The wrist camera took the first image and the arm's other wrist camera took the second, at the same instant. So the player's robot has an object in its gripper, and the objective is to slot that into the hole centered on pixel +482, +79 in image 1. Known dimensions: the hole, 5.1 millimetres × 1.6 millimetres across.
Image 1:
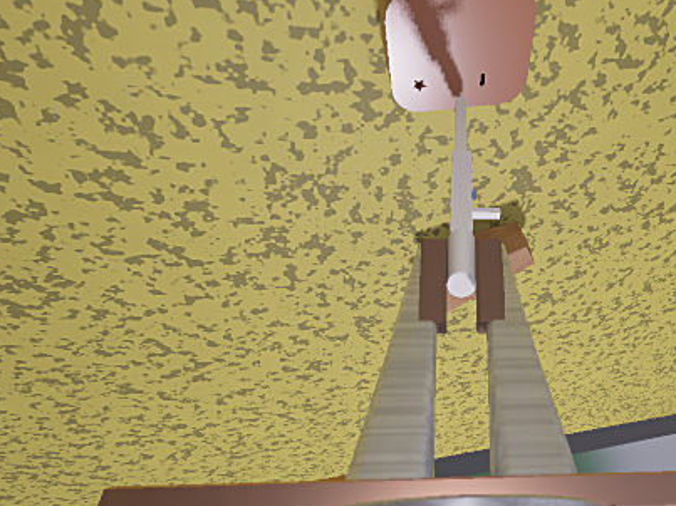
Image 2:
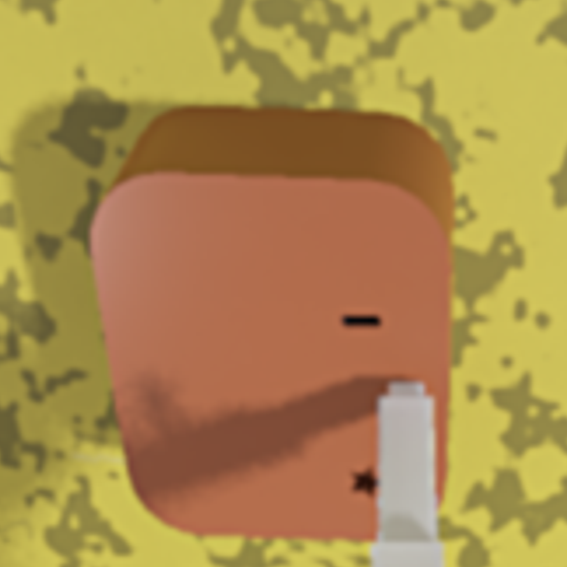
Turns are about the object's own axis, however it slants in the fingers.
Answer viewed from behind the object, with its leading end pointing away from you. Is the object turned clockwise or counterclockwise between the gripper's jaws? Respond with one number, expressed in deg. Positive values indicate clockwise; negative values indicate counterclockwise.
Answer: 0
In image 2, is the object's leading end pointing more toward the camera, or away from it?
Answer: Away
